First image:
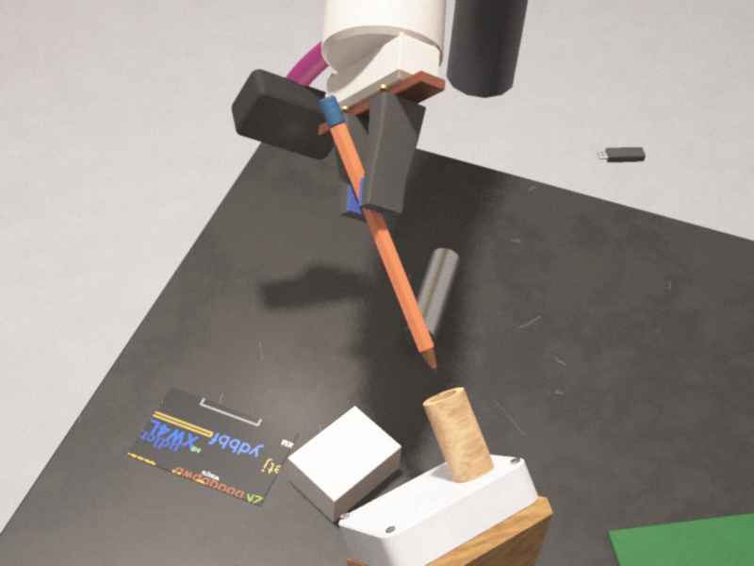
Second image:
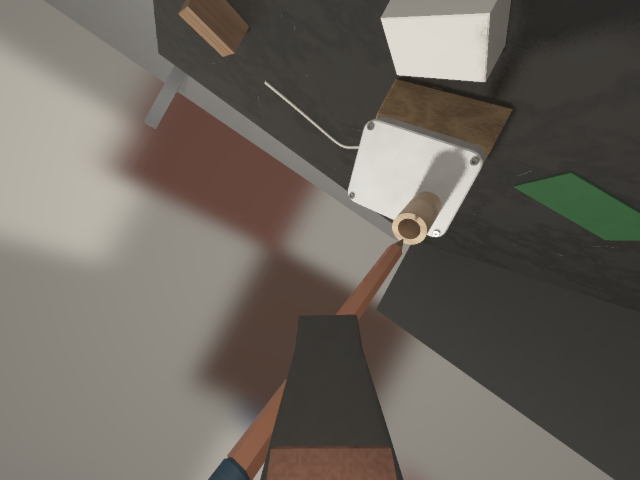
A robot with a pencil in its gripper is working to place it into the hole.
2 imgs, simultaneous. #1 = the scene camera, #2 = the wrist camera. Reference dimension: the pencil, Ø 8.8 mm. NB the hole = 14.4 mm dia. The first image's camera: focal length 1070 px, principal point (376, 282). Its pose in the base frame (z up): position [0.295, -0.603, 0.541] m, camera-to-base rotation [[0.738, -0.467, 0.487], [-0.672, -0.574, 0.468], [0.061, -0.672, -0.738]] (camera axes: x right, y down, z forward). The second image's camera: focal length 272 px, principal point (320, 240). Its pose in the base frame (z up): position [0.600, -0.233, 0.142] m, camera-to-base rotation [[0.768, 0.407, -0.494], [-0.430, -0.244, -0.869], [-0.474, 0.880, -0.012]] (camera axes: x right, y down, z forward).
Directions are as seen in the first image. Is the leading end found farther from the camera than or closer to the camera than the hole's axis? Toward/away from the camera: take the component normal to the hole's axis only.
closer

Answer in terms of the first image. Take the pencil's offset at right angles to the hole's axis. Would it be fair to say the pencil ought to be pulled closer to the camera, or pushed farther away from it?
pushed

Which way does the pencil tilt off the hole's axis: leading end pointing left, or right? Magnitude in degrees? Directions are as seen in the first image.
0°
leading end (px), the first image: (436, 374)
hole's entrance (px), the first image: (443, 396)
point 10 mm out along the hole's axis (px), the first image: (436, 378)
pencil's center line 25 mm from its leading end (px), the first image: (418, 328)
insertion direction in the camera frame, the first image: [0.37, 0.93, 0.07]
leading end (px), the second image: (402, 239)
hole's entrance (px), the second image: (408, 229)
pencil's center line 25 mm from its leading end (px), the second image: (388, 259)
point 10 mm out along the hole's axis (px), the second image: (404, 235)
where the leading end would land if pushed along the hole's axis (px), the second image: (408, 231)
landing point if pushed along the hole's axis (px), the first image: (445, 396)
